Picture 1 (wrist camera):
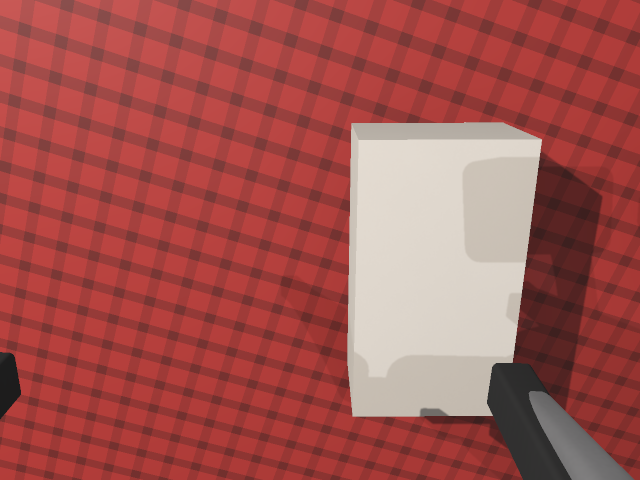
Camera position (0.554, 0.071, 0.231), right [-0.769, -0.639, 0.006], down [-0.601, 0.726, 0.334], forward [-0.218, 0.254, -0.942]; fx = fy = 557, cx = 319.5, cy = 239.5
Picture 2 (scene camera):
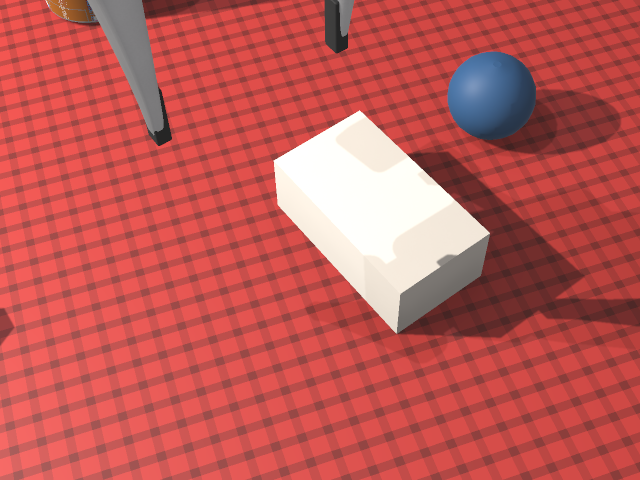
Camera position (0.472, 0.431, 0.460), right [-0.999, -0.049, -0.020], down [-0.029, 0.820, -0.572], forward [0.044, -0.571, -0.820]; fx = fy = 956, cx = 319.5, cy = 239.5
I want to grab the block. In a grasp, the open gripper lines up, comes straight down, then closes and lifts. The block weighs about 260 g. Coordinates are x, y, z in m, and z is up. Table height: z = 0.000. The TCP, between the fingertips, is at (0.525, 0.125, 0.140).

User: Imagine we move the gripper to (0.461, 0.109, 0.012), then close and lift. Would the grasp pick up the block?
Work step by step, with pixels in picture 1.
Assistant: Open fingertips: (323, 259) and (533, 264)
Their height above the table: 0.012 m
Way in: clear.
The fingers overlap it by 0.030 m from their tips.
Width at the pads: 0.061 m
Once gripped, the pads press on it head-on.
Weight: about 260 g
Center of mass: (428, 268), 0.001 m horizontally from the middle of where it's gripped
The pads can hold that.
Answer: Yes
